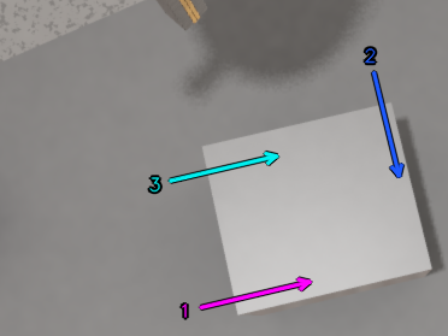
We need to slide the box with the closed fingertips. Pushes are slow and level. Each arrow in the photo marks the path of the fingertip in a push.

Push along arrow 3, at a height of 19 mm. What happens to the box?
It slides, and turns clockwise by about 20° (seen from above).
